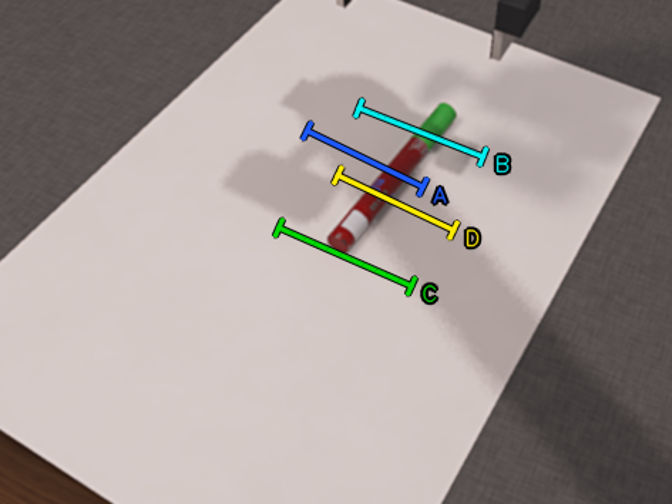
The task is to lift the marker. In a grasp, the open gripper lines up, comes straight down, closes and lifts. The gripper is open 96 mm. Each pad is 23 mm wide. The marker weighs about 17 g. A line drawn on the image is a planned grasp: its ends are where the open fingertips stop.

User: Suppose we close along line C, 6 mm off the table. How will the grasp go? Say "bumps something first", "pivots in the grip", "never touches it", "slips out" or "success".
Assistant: success
